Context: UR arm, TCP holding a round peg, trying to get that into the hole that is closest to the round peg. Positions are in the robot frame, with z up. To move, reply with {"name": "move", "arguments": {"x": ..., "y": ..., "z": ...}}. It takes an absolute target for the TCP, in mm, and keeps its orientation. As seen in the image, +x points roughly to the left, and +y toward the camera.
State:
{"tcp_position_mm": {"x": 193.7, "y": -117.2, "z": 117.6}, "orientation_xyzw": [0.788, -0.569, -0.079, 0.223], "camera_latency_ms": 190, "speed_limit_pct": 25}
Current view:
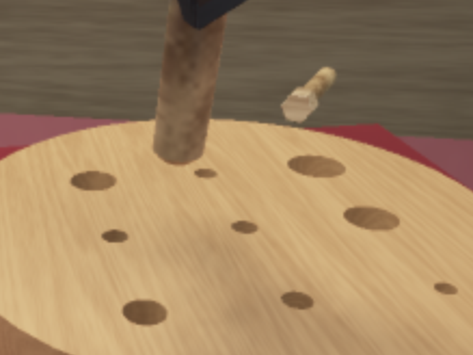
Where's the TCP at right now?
{"x": 193.7, "y": -117.2, "z": 117.6}
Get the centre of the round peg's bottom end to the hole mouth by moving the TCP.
{"name": "move", "arguments": {"x": 198.5, "y": -117.2, "z": 72.5}}
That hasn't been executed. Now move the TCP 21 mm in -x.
{"name": "move", "arguments": {"x": 172.7, "y": -117.2, "z": 117.6}}
